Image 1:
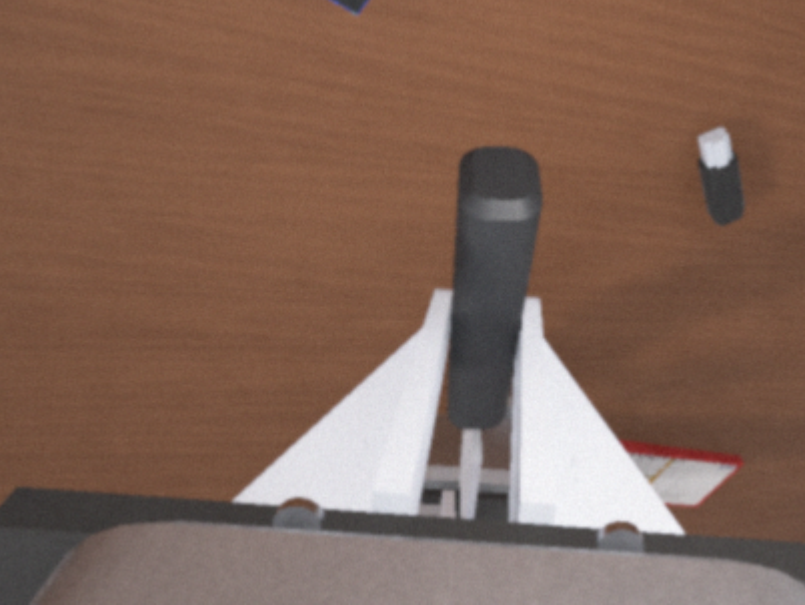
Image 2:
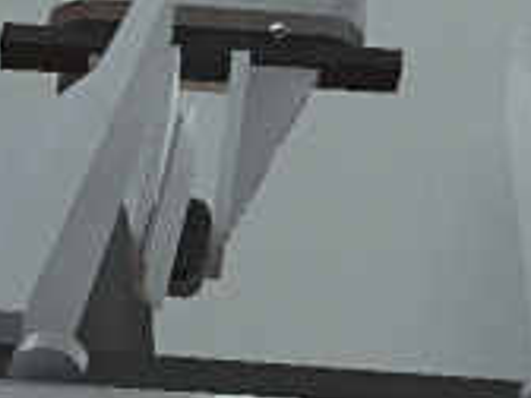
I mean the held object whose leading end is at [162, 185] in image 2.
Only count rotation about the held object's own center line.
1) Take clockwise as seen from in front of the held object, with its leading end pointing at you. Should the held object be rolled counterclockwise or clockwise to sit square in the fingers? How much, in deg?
7° counterclockwise

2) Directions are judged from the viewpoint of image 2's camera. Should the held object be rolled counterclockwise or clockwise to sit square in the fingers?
counterclockwise

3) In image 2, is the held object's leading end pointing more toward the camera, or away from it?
toward

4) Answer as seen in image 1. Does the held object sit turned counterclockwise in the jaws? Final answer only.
yes

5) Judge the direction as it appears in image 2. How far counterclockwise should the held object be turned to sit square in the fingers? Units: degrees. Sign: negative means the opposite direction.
+7
